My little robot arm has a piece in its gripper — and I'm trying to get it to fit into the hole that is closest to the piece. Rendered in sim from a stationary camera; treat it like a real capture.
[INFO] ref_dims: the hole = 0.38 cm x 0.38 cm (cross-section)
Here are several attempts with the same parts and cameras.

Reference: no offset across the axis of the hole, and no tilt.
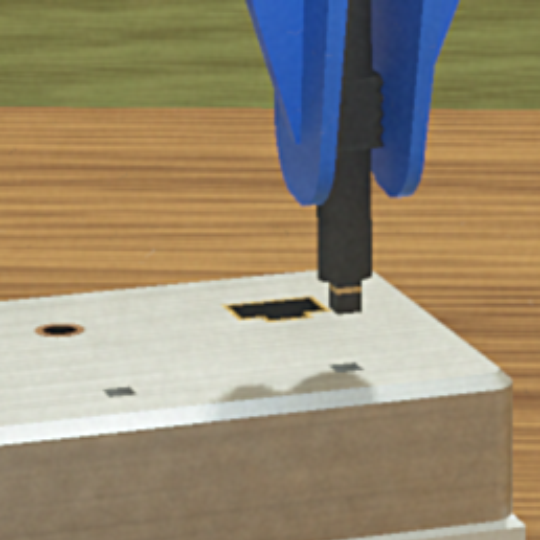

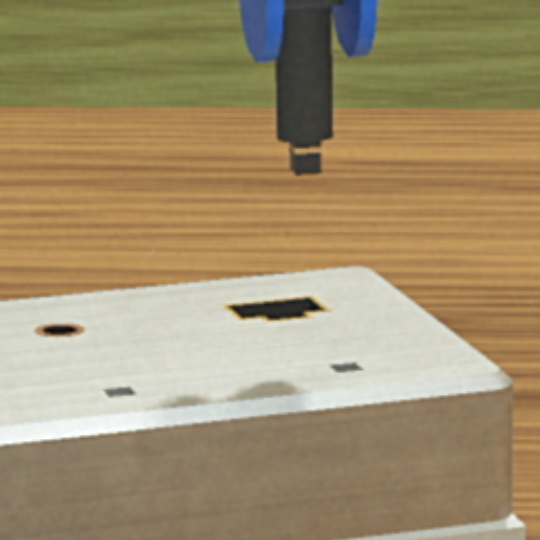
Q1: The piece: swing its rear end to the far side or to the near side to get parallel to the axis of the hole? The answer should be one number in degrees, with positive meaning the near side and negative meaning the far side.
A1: 0
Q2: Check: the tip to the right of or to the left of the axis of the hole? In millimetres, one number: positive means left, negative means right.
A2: +4.9
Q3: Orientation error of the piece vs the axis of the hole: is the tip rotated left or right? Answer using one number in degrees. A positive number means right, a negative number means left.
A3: 0
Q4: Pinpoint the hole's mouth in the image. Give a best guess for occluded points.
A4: (346, 367)

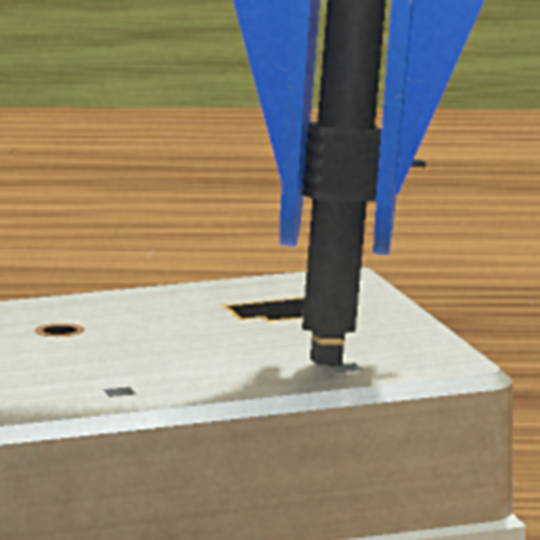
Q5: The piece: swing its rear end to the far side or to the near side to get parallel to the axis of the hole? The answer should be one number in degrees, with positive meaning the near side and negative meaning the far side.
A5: +6
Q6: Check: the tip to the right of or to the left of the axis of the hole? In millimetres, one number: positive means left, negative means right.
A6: +2.6
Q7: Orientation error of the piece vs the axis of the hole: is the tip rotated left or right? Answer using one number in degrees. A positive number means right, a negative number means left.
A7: -6
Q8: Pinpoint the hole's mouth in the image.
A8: (346, 367)

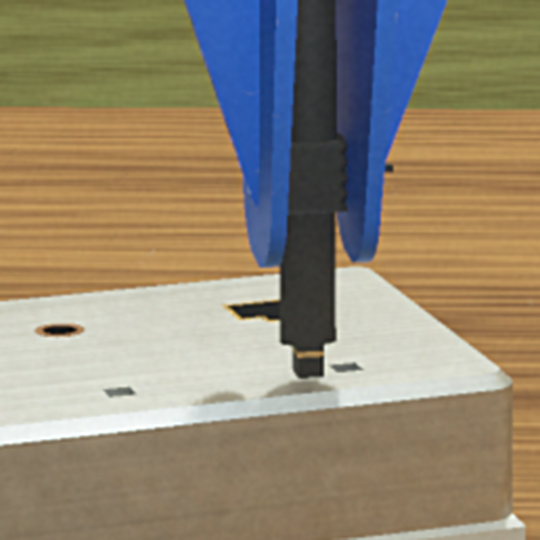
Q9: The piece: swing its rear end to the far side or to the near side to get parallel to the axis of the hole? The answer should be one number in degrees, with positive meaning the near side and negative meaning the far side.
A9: +1
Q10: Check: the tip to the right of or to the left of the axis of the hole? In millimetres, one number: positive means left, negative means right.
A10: +4.9
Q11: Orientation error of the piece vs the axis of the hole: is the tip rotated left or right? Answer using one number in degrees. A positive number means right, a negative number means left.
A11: 0
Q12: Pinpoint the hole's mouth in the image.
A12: (346, 367)

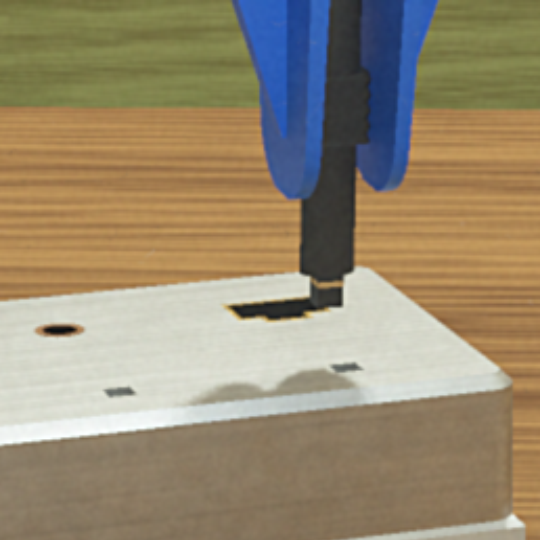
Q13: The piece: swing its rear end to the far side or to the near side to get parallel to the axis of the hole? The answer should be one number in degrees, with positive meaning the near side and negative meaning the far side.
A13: -1
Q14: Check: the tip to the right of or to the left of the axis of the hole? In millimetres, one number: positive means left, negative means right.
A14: +2.5
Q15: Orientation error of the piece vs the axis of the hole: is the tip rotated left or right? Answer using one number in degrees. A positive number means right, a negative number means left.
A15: -2
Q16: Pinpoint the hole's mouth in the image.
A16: (346, 367)

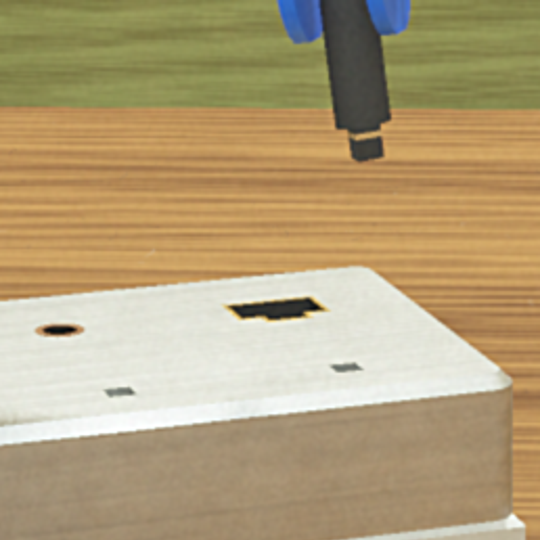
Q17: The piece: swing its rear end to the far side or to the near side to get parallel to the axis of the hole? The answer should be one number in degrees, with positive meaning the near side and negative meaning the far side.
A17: +3
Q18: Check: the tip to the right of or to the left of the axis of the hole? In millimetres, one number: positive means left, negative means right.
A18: -3.1
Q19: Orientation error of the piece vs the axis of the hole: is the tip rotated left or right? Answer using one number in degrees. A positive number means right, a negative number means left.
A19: +7
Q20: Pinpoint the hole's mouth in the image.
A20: (346, 367)

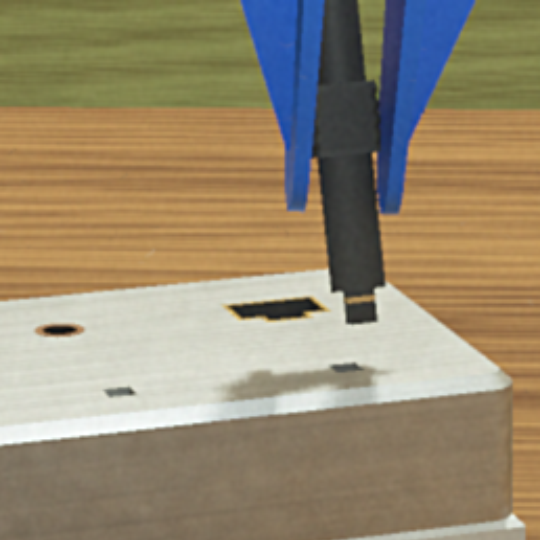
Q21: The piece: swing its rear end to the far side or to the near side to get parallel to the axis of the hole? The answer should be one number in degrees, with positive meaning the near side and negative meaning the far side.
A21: +13
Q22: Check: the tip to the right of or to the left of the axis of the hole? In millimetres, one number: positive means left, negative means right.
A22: -2.2
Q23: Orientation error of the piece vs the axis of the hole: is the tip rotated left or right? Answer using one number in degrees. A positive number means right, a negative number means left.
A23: +5
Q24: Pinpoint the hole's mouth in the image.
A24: (346, 367)

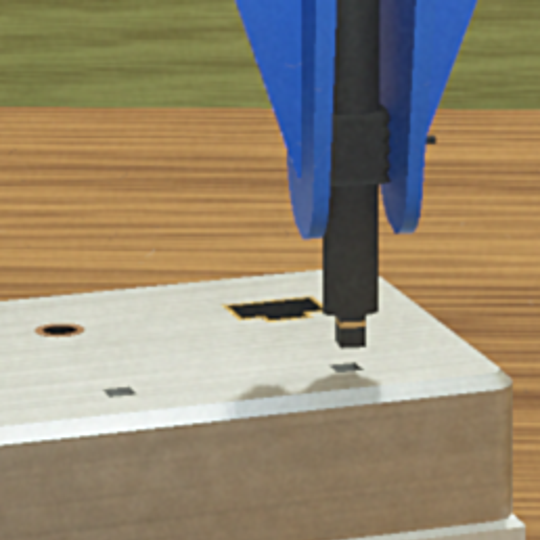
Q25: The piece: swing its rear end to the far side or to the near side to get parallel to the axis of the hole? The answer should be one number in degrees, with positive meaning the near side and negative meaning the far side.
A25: 0
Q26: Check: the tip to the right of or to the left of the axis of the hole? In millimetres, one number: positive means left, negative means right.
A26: -0.6
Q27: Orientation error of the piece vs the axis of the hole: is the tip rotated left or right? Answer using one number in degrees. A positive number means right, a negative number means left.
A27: 0
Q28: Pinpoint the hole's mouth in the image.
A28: (346, 367)
